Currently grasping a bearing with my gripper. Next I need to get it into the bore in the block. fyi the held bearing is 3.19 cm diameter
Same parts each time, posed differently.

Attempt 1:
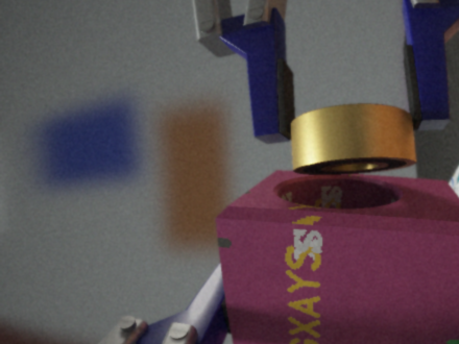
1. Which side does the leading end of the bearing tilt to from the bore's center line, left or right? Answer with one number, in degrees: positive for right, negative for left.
6

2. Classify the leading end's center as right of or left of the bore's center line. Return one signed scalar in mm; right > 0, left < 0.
4

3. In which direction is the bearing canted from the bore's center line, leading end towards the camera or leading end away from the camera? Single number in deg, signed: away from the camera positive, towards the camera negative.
-19

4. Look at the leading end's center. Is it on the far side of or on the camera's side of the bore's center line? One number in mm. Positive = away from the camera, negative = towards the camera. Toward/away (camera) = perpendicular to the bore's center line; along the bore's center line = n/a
0
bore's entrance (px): (338, 188)

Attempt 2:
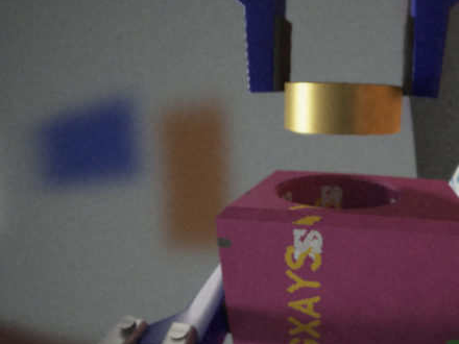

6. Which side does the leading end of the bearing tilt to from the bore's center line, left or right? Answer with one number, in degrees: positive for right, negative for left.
0

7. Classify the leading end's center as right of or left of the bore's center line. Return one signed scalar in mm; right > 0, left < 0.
1

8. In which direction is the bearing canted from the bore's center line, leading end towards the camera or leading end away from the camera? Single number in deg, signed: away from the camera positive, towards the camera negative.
2

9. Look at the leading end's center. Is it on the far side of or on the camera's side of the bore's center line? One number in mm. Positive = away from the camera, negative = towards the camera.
8
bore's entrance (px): (338, 188)

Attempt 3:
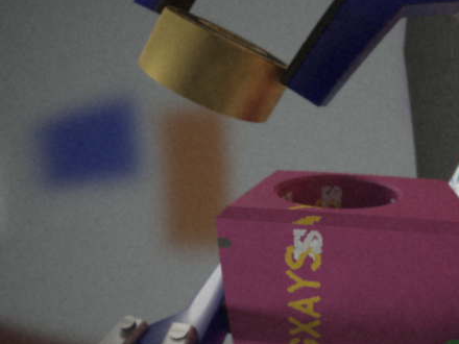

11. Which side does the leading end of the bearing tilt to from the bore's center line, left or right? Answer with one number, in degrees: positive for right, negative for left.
-31

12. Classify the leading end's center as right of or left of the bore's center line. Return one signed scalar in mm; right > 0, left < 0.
-32

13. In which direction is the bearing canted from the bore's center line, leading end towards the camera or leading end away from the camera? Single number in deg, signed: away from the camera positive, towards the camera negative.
10

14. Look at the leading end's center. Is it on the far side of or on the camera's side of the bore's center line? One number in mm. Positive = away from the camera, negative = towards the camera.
-11
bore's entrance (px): (338, 188)

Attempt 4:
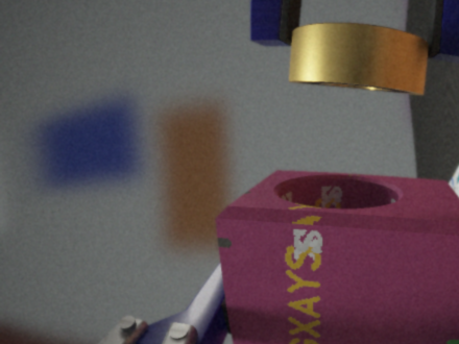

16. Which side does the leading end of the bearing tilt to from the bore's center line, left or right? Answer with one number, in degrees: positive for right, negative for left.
-3

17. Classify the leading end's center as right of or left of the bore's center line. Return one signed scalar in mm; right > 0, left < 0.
3

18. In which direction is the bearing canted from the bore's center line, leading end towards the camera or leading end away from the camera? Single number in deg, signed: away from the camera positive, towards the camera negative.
0

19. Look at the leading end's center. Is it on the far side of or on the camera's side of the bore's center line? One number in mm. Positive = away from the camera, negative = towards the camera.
-5
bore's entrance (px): (338, 188)

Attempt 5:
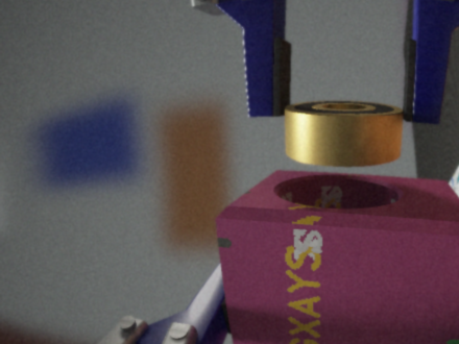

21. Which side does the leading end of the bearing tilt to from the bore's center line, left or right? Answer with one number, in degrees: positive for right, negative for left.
1

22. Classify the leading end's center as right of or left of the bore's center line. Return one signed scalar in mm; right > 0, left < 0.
1

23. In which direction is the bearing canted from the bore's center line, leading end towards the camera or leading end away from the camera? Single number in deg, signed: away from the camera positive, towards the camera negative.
6

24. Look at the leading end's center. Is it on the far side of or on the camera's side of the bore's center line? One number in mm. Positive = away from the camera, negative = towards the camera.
7
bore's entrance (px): (338, 188)
